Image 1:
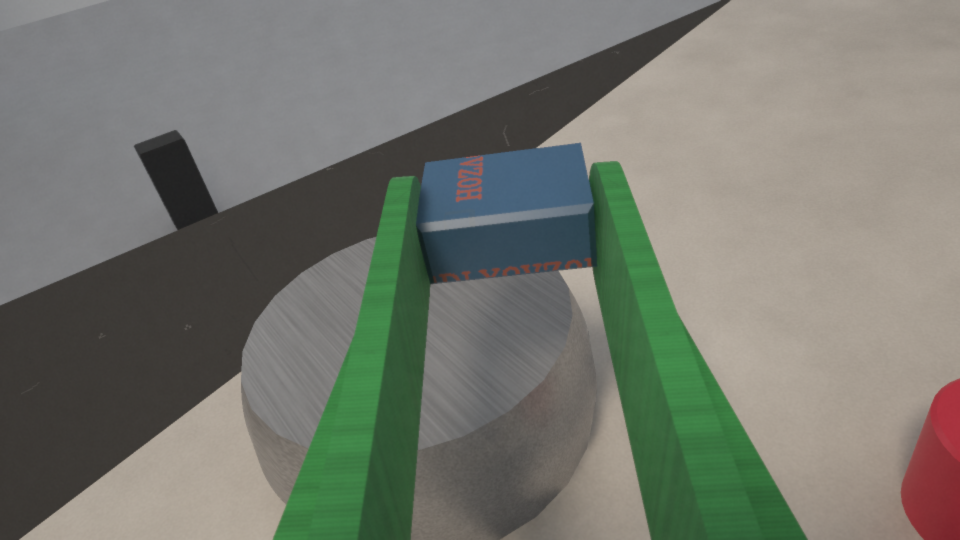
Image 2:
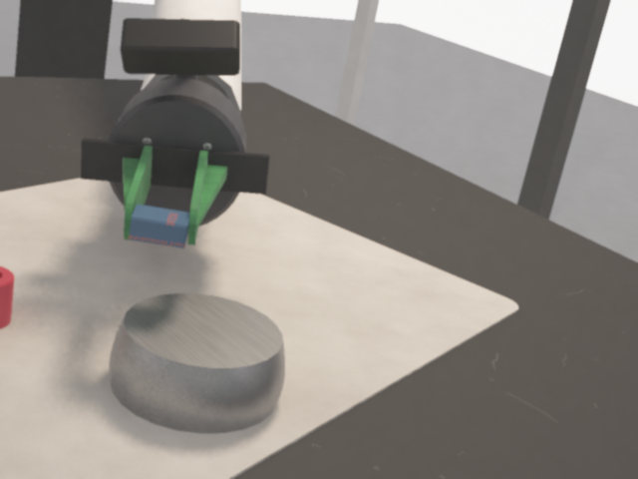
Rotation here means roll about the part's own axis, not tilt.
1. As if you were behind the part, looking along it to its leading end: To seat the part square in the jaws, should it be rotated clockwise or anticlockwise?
Clockwise
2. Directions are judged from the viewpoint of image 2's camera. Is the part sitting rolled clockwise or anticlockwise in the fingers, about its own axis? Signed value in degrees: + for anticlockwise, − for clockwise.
-4
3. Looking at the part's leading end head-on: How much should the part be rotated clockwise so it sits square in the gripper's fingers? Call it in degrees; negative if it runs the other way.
-4
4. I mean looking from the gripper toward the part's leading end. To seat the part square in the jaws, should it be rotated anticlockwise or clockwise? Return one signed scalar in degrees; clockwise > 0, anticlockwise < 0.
4
